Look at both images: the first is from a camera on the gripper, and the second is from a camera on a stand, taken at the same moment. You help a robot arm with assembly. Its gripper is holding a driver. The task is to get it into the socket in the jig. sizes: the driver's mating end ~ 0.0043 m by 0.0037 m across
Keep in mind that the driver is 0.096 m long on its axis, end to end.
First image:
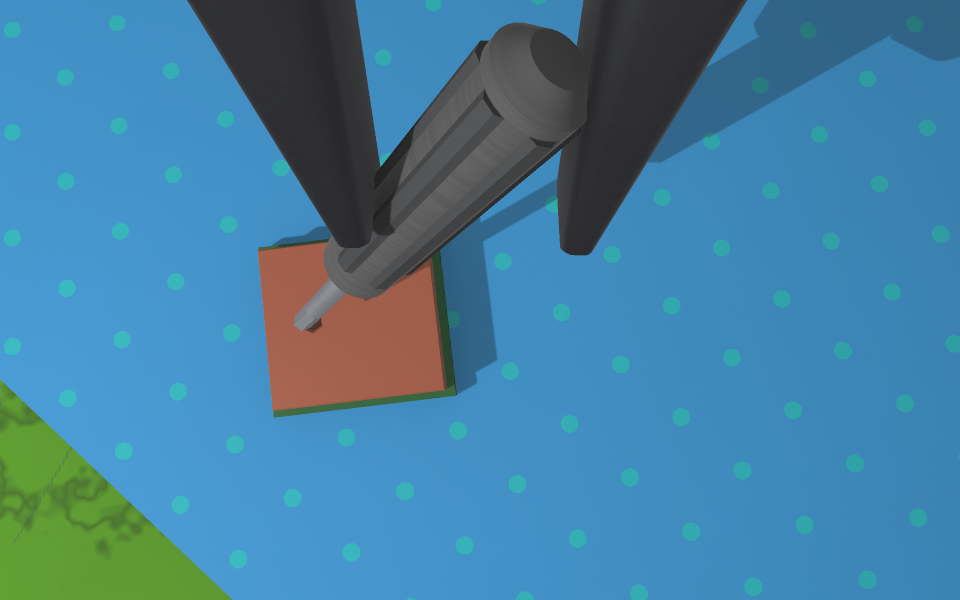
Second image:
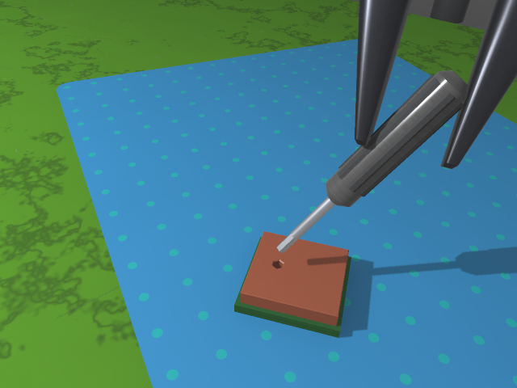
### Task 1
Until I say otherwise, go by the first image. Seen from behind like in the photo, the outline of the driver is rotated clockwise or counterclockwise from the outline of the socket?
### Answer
clockwise

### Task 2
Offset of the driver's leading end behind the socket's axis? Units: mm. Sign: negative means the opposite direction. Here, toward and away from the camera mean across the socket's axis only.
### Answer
-1

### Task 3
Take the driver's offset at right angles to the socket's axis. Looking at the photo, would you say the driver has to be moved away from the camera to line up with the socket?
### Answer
Yes

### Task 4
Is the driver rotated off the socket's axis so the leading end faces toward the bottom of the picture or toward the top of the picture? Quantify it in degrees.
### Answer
down, 19.3°

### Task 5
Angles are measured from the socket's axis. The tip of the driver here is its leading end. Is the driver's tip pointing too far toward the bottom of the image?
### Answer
Yes

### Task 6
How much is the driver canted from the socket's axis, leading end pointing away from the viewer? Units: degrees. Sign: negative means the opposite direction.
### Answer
28.8

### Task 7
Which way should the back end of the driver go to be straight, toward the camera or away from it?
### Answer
Away from the camera, by 28.8°.

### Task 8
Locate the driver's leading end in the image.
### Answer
(302, 322)

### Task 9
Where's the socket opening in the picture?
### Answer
(312, 321)

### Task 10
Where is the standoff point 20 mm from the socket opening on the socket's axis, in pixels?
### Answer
(286, 316)

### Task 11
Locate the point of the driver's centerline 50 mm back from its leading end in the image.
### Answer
(389, 233)

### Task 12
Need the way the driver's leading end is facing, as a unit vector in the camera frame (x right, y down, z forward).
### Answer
[-0.50, 0.31, 0.81]

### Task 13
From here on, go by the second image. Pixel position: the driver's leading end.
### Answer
(280, 249)

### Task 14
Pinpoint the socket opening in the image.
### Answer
(278, 264)

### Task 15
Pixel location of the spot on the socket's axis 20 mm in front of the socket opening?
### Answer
(281, 231)

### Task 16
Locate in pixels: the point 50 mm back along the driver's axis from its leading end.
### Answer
(362, 171)

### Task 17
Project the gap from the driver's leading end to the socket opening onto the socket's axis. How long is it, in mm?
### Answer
10 mm

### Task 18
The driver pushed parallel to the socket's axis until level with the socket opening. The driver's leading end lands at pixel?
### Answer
(278, 265)

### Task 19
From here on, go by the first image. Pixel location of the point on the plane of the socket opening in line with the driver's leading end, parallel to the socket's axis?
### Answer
(314, 324)
